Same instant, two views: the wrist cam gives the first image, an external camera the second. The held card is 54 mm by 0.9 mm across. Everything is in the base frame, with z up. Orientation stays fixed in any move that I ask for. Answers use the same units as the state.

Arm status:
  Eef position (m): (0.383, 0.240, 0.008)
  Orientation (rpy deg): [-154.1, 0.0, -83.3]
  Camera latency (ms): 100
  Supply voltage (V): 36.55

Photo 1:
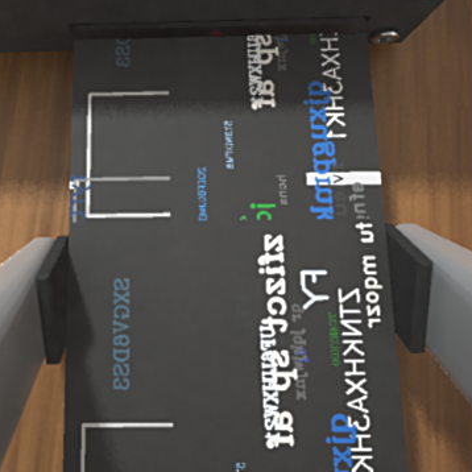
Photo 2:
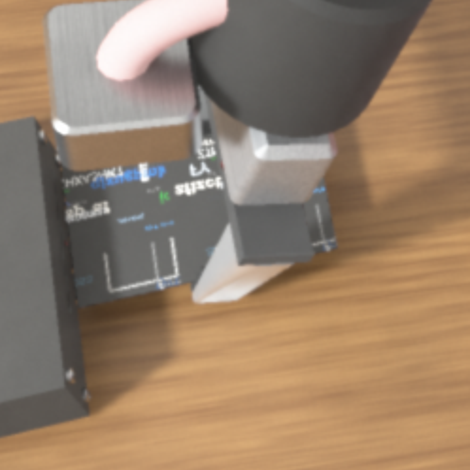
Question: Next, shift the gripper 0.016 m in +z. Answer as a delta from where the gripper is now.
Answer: (0.000, 0.000, 0.016)
